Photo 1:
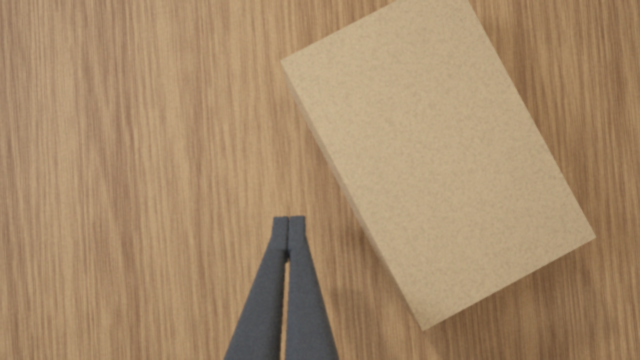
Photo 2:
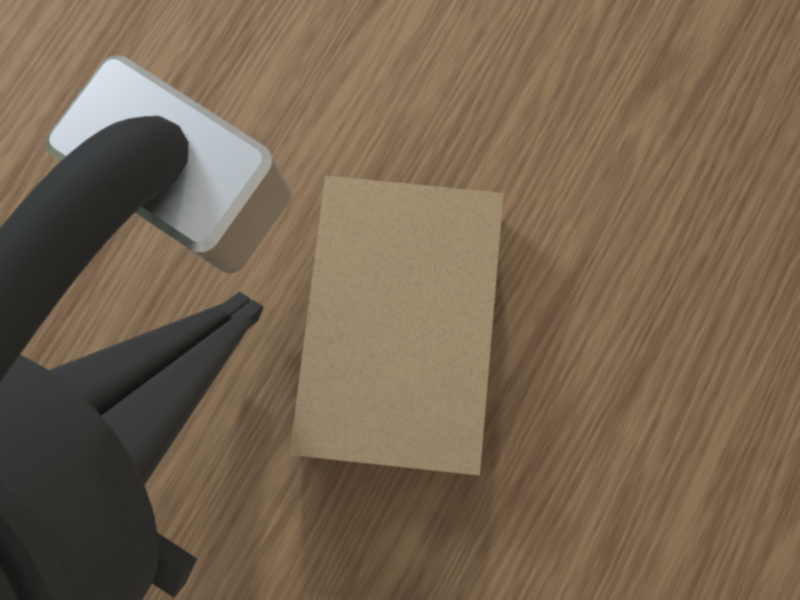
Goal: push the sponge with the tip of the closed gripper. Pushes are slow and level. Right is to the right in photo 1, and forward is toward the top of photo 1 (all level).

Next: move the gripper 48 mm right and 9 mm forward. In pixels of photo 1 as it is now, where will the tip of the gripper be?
[421, 196]

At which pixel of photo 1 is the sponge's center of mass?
[424, 153]

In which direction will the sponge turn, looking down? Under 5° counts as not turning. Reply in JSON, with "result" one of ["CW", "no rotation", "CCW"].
{"result": "CCW"}

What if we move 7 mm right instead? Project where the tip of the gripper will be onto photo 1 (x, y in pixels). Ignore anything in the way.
[310, 223]

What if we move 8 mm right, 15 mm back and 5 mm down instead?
[312, 261]
